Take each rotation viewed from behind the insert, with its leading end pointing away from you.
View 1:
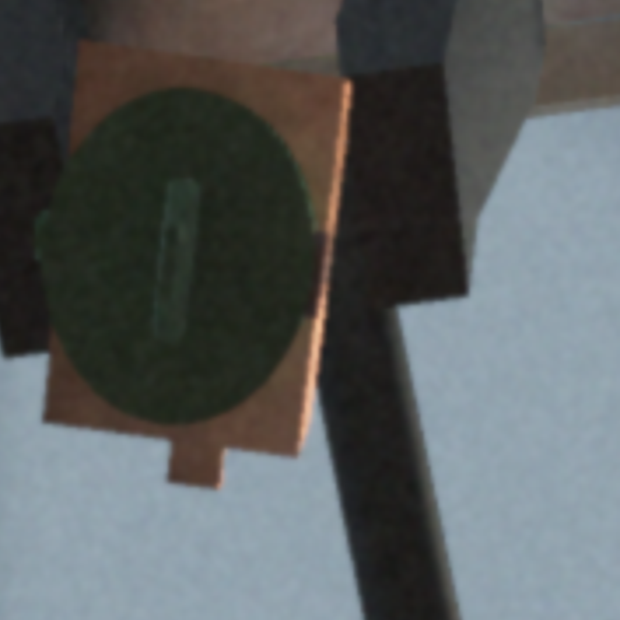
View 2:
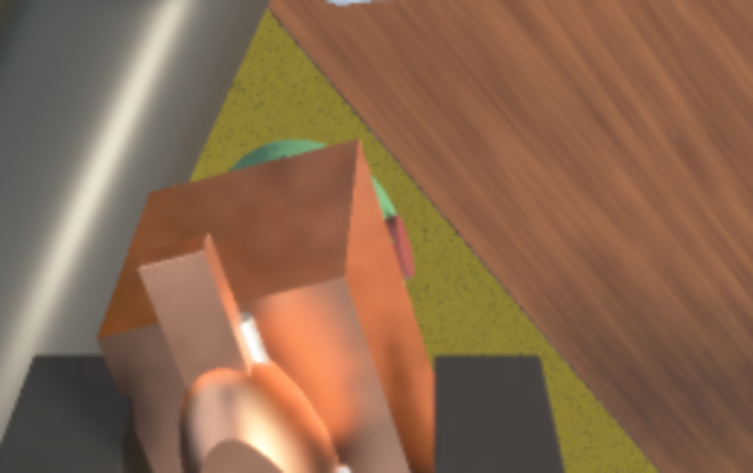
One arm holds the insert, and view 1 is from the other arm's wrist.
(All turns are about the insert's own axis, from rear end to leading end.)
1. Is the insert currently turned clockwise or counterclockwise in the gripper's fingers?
counterclockwise
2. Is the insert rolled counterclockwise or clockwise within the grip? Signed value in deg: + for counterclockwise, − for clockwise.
15
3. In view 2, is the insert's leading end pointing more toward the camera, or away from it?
away
